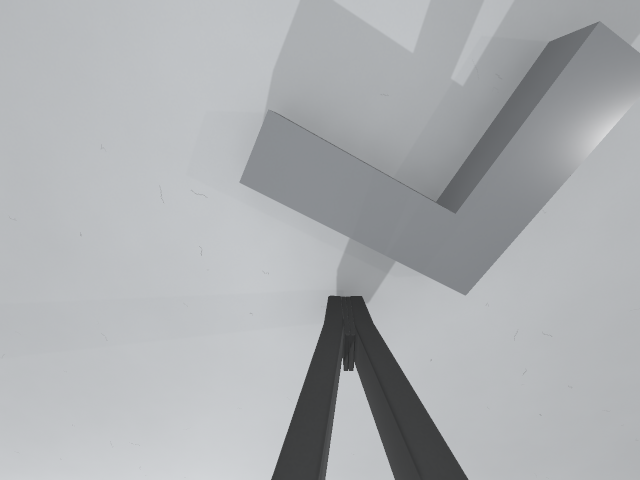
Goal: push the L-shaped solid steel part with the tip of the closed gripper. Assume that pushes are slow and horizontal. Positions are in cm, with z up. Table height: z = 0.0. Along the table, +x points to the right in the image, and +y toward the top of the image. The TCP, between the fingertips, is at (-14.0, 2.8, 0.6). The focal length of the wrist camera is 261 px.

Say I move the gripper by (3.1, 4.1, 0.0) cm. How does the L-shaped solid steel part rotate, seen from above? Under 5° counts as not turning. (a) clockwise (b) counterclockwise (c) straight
b
